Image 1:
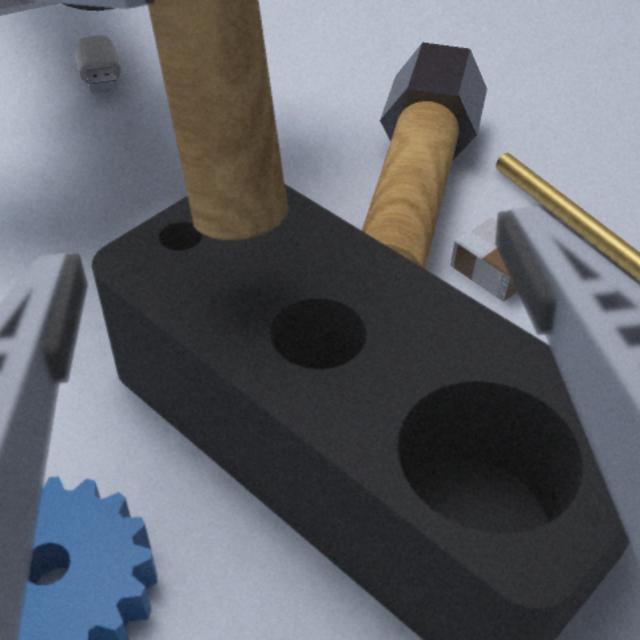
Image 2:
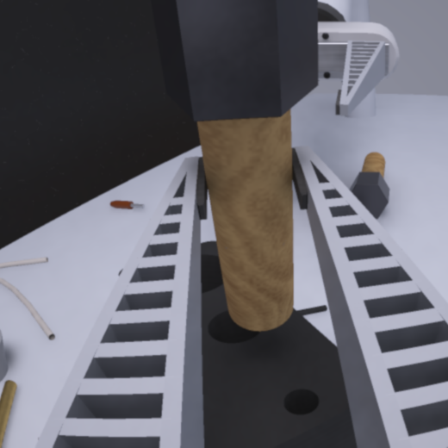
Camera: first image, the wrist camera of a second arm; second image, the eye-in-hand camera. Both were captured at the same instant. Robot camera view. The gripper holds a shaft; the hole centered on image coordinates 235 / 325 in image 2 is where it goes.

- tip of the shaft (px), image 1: [241, 220]
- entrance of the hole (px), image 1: [318, 332]
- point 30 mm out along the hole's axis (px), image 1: [321, 247]
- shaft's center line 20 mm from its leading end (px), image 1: [228, 145]
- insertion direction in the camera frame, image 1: [0.00, 0.65, 0.76]
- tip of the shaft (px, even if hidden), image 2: [261, 306]
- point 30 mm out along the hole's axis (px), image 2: [226, 267]
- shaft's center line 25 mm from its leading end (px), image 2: [256, 259]
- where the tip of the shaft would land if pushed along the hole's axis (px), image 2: [266, 355]
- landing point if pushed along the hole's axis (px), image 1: [245, 288]
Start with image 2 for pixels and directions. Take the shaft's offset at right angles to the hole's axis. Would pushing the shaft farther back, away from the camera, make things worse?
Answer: No
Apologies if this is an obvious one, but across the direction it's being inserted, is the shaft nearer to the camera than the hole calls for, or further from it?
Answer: nearer
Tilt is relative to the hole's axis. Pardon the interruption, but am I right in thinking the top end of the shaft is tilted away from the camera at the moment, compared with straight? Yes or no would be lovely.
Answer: No
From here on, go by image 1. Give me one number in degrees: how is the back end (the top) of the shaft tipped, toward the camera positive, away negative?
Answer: -15°
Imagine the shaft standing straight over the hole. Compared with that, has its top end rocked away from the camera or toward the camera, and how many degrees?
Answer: Away from the camera, 15 degrees.
